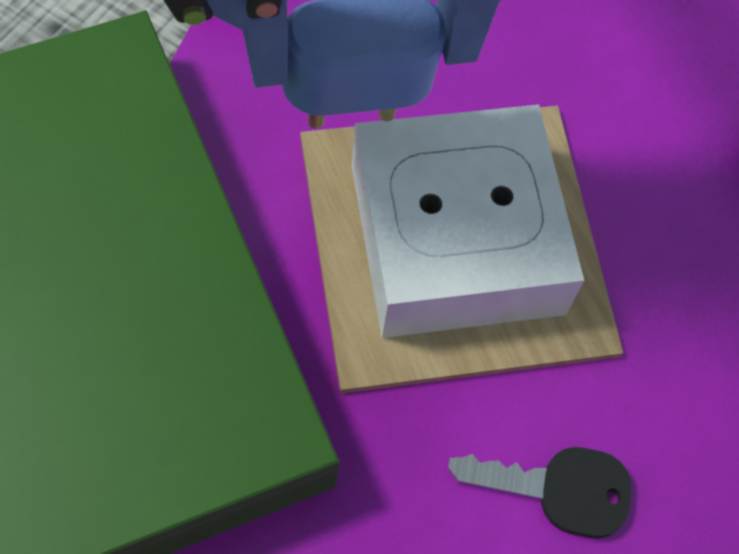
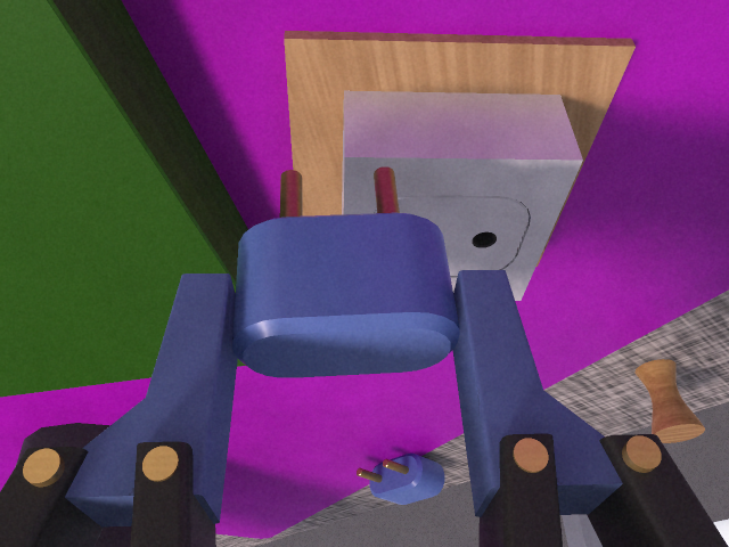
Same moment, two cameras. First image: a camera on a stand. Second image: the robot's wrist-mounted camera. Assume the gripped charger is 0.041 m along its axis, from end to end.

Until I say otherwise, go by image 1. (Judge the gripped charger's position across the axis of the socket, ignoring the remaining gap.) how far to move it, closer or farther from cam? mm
closer, 15.9 mm

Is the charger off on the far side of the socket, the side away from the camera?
Yes

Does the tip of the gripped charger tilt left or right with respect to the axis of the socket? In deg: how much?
2.6° left

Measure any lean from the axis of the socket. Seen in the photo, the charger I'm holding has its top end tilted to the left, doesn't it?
No

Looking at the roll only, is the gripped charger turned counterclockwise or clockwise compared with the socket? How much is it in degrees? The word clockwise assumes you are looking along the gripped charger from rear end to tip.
1.4° counterclockwise

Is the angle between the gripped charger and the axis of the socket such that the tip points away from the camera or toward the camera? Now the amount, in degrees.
1.1° away
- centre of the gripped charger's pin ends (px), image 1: (351, 119)
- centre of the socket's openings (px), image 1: (466, 199)
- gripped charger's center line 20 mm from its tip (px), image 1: (358, 76)
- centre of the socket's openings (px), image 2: (446, 239)
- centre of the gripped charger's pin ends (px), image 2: (337, 174)
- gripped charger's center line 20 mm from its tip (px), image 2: (342, 252)
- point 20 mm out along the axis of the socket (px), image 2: (455, 308)
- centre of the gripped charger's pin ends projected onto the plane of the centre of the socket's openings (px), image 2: (337, 160)
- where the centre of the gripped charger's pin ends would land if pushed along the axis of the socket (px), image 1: (350, 127)

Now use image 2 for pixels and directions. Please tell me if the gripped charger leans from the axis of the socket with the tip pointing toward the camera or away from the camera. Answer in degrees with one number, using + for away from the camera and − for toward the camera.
-2.1

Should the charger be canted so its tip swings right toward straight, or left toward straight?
Right
